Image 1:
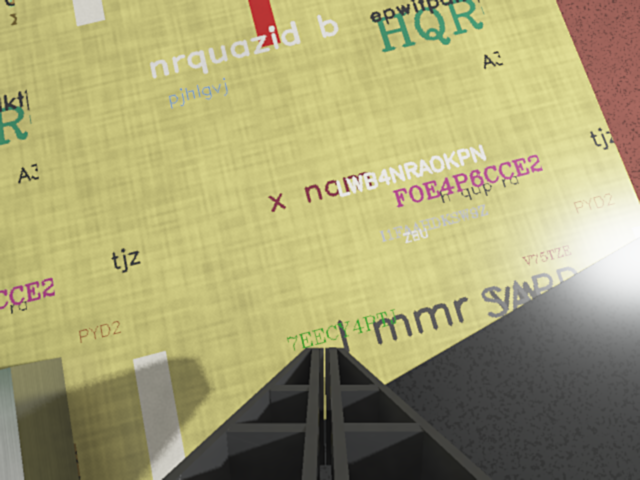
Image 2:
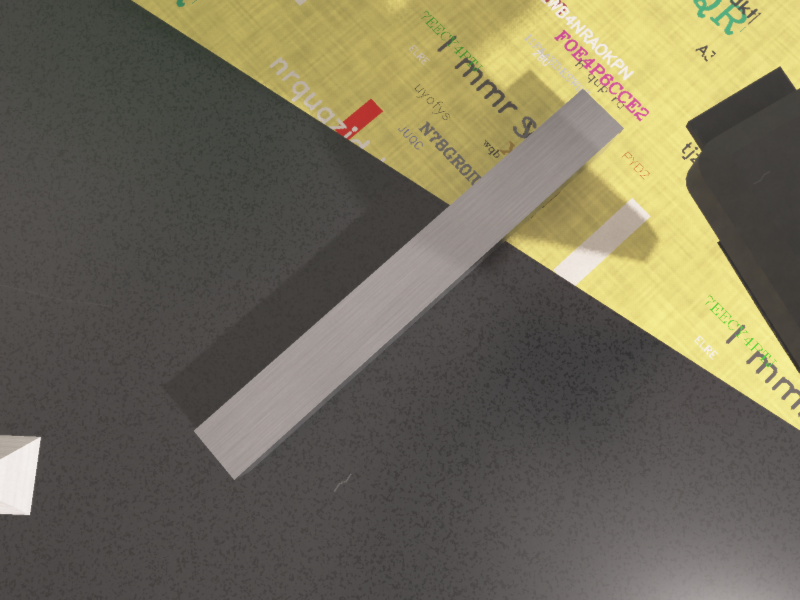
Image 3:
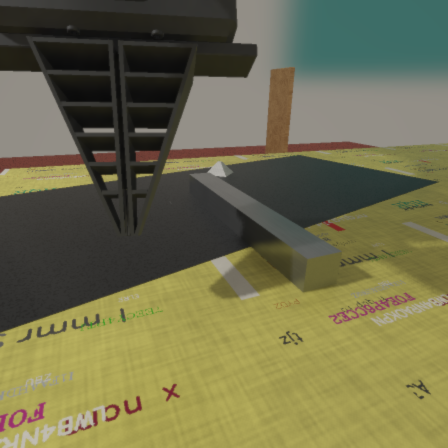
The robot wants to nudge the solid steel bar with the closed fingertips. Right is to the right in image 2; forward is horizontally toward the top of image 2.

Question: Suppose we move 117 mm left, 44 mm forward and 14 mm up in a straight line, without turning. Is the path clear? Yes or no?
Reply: Yes
